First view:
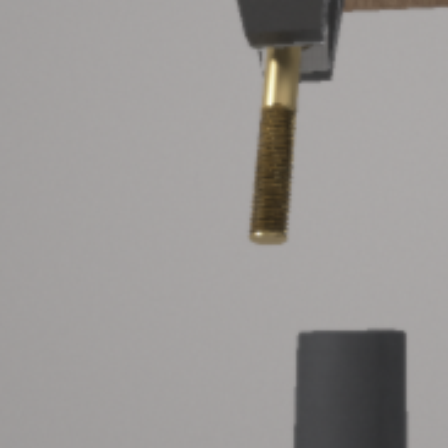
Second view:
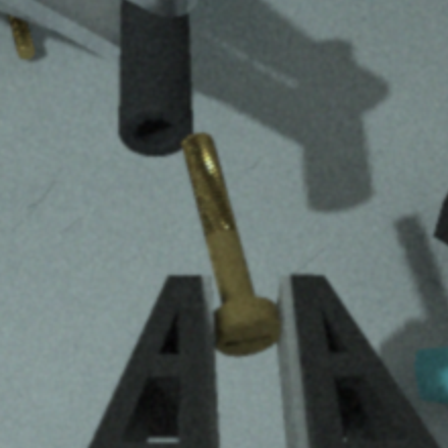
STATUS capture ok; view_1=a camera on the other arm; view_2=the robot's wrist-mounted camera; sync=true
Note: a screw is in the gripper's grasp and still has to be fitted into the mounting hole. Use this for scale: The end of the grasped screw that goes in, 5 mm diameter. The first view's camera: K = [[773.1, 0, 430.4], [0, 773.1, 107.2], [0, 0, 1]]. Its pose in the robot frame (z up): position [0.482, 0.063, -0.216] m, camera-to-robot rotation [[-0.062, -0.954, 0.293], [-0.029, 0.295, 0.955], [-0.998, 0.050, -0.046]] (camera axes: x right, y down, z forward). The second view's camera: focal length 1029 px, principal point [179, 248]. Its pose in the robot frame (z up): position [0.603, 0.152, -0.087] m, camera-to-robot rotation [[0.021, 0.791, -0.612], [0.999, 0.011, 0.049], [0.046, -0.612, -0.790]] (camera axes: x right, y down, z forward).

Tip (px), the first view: [267, 240]
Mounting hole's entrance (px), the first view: [352, 331]
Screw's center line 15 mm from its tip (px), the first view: [277, 132]
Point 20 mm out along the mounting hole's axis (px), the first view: [354, 162]
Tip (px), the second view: [197, 142]
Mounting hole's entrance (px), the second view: [156, 134]
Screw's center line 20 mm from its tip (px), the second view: [225, 251]
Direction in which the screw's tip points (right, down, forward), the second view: [-0.19, -0.81, 0.55]
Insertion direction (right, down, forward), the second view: [-0.02, -0.82, 0.58]
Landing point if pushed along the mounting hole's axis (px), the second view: [195, 87]
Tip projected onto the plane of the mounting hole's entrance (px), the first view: [263, 333]

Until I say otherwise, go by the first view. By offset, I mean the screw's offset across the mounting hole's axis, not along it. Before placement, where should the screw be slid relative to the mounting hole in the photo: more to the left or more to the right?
It should be slid more to the right.

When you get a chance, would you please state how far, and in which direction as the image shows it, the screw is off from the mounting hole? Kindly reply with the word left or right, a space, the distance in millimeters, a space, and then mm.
left 10.4 mm

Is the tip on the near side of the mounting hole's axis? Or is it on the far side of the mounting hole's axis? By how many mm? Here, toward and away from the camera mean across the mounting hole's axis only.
Far side, 7.2 mm

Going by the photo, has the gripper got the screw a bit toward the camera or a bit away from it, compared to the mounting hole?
A bit away from the camera, 7.2 mm.

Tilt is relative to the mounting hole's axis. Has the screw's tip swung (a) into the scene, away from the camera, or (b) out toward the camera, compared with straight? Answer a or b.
b
